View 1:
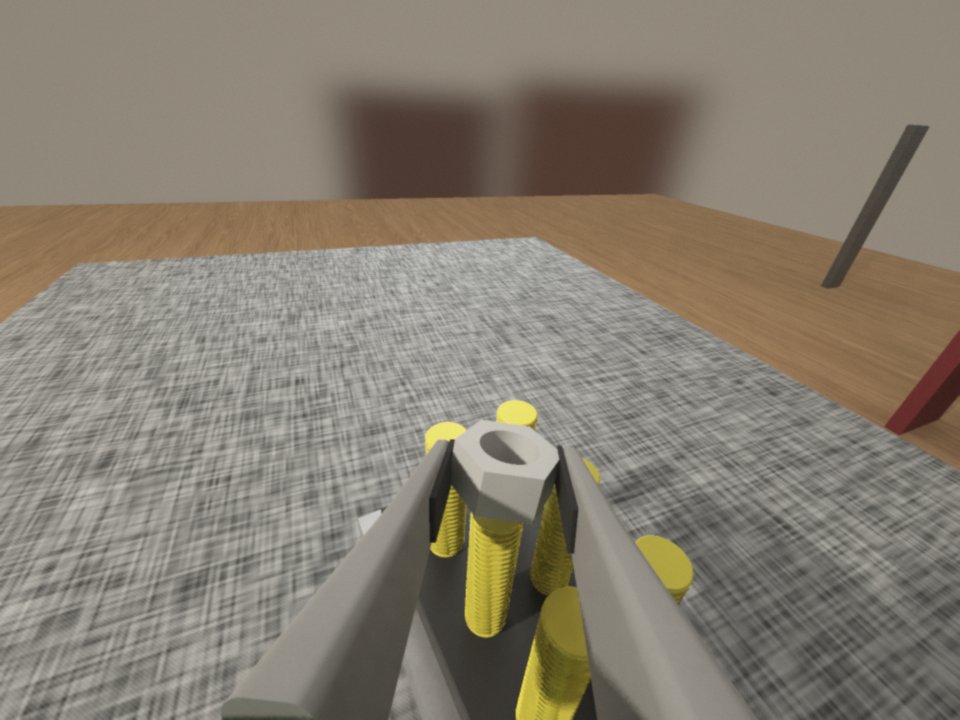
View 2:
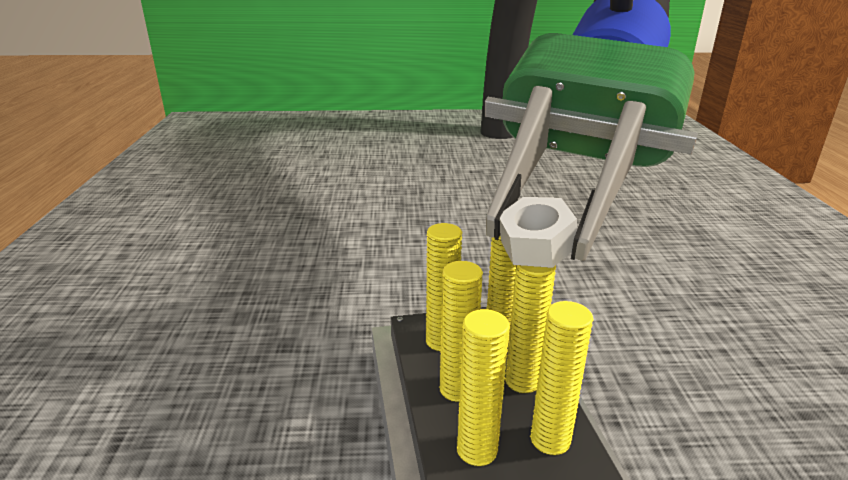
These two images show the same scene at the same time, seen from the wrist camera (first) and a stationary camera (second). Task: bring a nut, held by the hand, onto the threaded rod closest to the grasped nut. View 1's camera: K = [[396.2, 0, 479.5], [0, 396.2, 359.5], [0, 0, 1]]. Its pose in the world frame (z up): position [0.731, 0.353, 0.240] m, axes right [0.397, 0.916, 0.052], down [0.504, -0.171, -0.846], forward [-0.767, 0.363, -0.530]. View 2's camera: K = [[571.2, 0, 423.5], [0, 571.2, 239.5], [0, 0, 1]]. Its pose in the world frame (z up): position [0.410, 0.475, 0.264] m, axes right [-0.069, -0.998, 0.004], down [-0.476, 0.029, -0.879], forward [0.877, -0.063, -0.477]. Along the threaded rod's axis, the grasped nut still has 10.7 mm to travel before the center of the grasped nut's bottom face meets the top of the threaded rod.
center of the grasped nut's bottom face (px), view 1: (499, 488)
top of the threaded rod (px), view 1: (498, 508)
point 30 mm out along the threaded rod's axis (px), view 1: (505, 448)
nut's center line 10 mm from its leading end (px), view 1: (505, 464)
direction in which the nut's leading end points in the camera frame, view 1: [-0.18, 0.93, 0.33]
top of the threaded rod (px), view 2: (536, 263)
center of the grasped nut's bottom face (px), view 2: (538, 244)
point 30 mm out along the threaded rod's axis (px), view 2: (542, 208)
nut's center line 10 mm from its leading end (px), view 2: (537, 228)
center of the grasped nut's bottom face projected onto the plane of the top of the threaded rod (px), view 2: (536, 263)
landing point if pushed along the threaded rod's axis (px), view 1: (497, 507)
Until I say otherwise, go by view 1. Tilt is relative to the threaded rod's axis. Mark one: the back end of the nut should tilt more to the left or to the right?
left
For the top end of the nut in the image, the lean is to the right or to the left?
right
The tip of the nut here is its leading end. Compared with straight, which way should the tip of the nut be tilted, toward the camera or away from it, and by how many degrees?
Away from the camera, 13°
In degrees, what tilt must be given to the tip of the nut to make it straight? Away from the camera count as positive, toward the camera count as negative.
+13°
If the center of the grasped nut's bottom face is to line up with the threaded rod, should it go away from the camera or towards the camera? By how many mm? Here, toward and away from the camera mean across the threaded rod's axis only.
0.1 mm towards
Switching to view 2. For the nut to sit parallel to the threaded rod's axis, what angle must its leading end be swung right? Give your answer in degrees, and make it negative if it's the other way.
-9
